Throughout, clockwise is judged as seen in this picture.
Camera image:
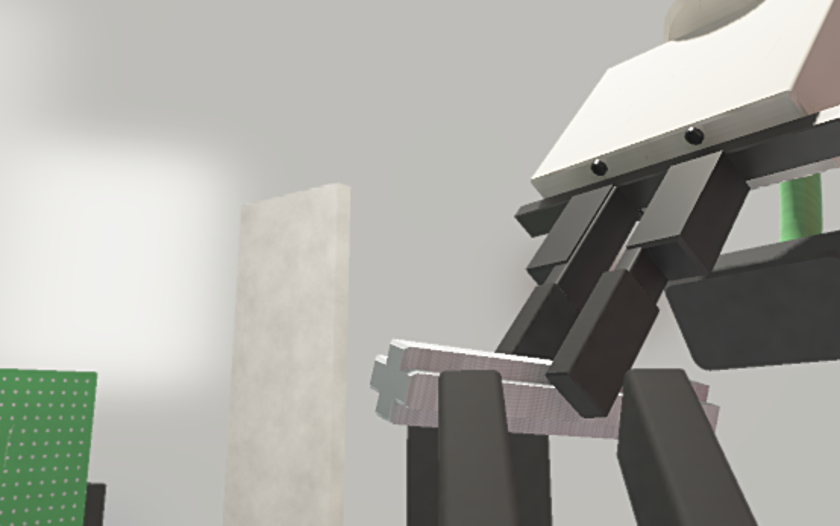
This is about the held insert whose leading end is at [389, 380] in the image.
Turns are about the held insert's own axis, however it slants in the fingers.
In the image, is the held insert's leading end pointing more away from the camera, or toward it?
toward

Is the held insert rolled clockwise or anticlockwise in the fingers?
clockwise

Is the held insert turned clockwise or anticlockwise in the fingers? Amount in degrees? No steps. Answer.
16.5° clockwise
